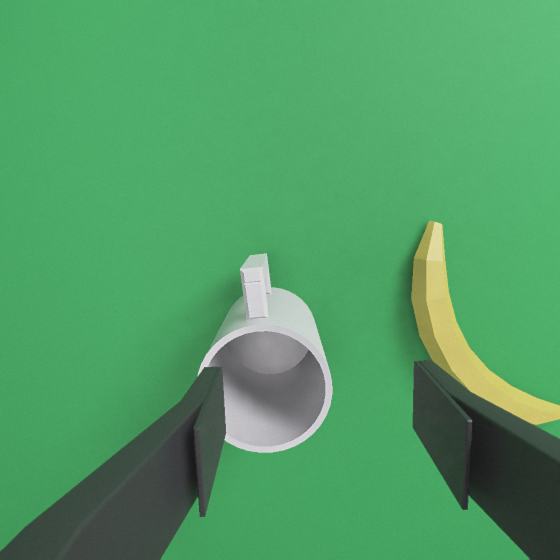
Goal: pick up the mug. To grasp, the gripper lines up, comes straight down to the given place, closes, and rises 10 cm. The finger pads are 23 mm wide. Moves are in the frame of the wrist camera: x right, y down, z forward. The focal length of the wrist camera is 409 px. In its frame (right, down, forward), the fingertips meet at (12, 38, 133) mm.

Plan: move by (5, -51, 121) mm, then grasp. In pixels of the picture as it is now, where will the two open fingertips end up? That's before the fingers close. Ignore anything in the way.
(258, 260) and (356, 257)

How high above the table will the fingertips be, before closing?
53 mm

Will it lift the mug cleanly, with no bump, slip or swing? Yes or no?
No

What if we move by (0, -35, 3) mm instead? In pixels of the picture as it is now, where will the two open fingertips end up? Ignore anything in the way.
(225, 293) and (410, 287)

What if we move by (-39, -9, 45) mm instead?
(148, 349) and (289, 345)

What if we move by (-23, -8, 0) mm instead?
(153, 376) and (341, 370)

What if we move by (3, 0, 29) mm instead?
(242, 378) and (397, 374)
